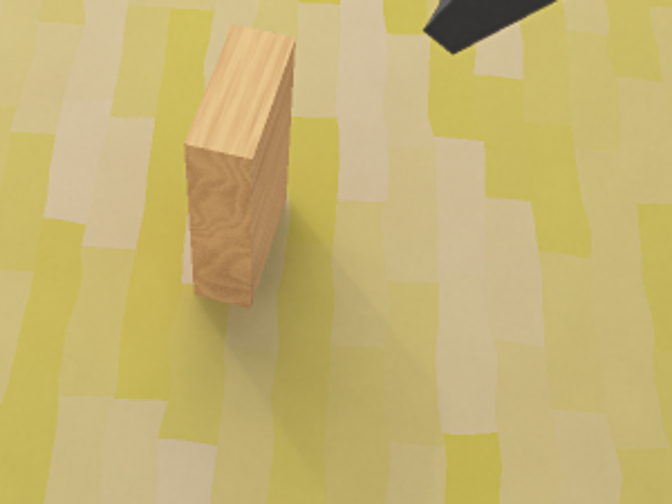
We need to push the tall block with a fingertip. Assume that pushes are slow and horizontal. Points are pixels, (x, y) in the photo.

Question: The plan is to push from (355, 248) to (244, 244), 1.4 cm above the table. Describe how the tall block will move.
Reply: It slides, and turns clockwise by about 20° (seen from above).
